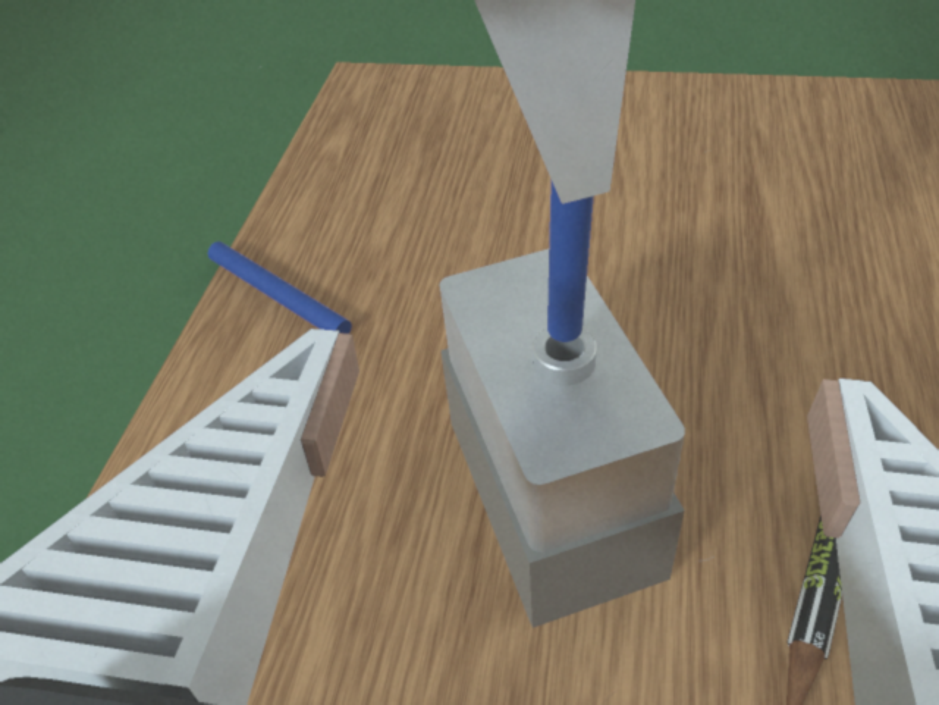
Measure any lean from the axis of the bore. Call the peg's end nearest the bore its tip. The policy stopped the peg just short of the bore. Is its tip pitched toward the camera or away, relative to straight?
Its tip is pitched away from the camera.

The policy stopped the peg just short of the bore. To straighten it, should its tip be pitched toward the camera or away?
Its tip should be pitched toward the camera.

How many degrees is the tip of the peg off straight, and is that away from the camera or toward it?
7°, away from the camera
